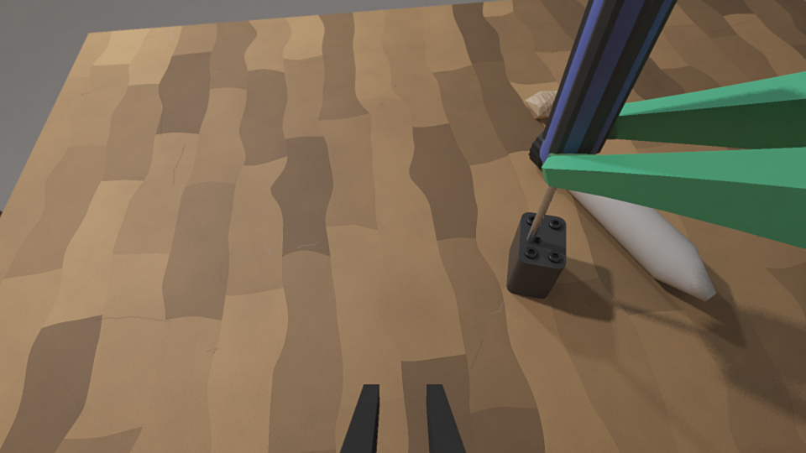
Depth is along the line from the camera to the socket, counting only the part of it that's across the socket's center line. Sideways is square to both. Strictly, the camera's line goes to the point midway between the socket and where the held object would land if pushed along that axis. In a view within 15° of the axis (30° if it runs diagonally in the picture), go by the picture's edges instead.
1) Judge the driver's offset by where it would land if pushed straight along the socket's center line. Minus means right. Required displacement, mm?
-3 mm
